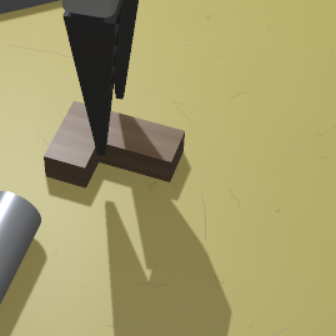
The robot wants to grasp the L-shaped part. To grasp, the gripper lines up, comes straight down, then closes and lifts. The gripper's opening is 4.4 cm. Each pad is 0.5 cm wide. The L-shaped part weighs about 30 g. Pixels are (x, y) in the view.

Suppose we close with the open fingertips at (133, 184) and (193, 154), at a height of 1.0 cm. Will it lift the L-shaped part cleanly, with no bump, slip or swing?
No.
